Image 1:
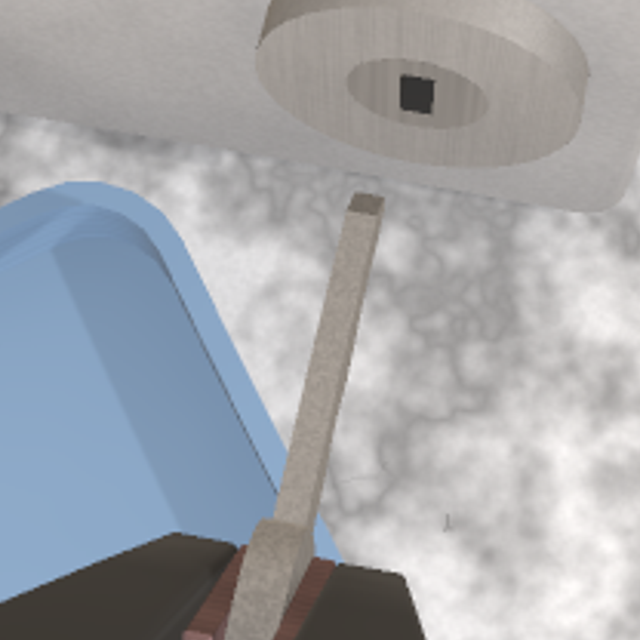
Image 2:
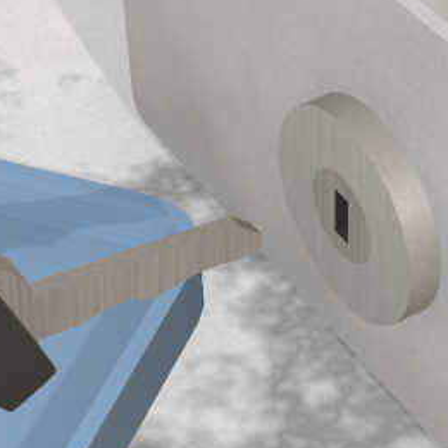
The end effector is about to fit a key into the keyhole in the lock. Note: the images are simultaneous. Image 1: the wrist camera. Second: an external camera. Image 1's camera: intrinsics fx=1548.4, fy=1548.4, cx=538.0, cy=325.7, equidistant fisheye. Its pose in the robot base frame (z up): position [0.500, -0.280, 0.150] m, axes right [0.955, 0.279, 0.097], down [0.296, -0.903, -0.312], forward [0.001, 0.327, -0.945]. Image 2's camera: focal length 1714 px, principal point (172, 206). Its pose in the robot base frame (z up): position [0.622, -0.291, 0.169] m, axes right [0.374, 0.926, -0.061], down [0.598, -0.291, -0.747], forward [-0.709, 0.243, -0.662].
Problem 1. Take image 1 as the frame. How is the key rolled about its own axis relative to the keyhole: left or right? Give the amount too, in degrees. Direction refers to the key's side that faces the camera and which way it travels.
1 deg left
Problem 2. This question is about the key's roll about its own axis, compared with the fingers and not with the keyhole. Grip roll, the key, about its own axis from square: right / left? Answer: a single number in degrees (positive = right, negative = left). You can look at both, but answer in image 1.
0
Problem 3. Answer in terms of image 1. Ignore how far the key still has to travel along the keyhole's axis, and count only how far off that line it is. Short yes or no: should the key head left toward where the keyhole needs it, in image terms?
No
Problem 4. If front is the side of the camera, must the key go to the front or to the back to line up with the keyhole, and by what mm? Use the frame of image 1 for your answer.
To the back, 0.7 mm.
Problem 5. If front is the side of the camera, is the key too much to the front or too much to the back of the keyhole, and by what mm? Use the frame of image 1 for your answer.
Too much to the front, 0.7 mm.
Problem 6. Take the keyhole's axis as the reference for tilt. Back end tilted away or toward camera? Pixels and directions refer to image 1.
toward
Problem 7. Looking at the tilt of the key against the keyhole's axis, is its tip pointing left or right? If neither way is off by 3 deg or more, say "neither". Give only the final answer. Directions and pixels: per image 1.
neither
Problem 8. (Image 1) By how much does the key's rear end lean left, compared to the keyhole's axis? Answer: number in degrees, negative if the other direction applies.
1
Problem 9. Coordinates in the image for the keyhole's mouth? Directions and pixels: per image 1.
(416, 94)
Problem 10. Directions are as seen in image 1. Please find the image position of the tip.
(369, 199)
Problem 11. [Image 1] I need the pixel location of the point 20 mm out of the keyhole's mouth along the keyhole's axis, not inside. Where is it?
(371, 310)
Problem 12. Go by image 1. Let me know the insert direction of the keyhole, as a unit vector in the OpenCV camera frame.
[0.16, -0.93, 0.32]
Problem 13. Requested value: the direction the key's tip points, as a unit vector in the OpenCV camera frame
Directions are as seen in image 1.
[0.16, -0.90, 0.40]
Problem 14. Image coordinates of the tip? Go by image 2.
(256, 234)
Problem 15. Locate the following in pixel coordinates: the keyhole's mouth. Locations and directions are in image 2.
(341, 216)
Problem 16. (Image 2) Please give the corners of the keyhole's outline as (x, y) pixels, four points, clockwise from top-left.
(334, 188), (348, 201), (348, 244), (334, 230)
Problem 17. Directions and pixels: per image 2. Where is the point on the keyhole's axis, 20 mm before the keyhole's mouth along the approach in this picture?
(197, 279)
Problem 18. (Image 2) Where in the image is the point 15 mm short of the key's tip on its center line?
(144, 273)
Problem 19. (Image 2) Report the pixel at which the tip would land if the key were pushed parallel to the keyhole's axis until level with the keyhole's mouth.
(332, 201)
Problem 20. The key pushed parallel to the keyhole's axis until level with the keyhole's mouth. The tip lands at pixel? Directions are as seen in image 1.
(394, 86)
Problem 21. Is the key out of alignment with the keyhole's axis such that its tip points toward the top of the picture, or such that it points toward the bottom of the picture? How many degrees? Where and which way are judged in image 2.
4 deg down
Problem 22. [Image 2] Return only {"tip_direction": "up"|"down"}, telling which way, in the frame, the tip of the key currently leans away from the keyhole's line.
{"tip_direction": "down"}
